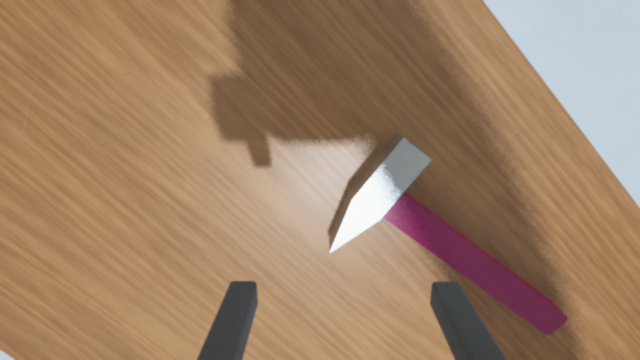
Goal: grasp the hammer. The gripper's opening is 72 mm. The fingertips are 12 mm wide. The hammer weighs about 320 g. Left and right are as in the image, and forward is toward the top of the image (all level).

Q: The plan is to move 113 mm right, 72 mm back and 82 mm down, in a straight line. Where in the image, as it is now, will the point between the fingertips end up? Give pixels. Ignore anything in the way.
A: (499, 313)

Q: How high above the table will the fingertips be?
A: 27 mm

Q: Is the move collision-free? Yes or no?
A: Yes

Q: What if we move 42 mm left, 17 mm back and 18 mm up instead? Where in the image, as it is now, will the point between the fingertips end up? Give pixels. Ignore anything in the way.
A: (236, 359)

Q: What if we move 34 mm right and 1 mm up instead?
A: (426, 295)

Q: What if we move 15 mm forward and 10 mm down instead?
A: (343, 248)

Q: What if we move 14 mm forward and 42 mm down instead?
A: (340, 221)

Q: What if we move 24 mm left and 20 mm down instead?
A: (290, 267)

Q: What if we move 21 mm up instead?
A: (346, 327)

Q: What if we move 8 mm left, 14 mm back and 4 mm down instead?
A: (324, 315)
